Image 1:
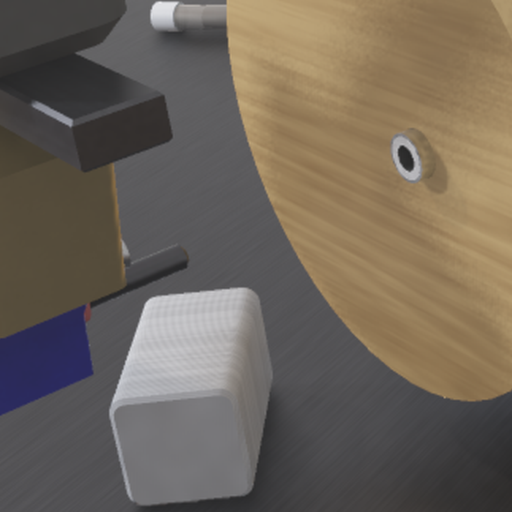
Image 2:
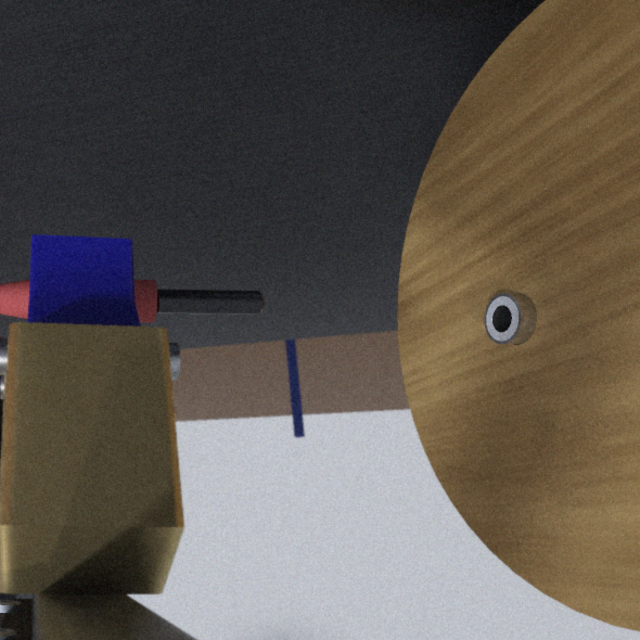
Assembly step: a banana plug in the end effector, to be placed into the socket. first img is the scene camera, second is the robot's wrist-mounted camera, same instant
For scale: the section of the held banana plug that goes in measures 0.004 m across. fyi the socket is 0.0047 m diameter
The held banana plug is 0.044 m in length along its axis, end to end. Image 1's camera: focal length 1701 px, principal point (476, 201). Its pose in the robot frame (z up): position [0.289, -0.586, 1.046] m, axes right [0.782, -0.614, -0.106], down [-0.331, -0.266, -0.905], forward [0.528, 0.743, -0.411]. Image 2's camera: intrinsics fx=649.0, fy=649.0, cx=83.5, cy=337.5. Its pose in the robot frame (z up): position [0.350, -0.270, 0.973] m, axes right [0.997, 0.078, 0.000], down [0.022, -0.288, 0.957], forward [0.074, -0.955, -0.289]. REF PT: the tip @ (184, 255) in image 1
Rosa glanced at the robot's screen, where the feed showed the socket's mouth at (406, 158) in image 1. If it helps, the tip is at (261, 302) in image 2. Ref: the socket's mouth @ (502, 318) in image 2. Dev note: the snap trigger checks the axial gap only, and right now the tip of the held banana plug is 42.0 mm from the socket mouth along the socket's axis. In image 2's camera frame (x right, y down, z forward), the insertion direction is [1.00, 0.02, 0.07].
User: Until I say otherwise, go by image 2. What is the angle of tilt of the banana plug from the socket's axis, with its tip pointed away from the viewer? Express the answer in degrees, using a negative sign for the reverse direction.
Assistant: -2
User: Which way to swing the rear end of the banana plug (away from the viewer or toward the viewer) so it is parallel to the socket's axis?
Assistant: toward
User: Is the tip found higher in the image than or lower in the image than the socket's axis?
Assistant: higher
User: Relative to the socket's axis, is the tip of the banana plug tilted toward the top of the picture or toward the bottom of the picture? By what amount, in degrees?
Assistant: up, 1°
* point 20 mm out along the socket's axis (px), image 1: (304, 198)
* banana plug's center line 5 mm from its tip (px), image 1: (155, 267)
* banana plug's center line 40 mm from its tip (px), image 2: (20, 299)
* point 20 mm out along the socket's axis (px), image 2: (389, 315)
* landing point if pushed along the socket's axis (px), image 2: (501, 309)
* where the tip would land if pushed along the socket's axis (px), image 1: (406, 167)
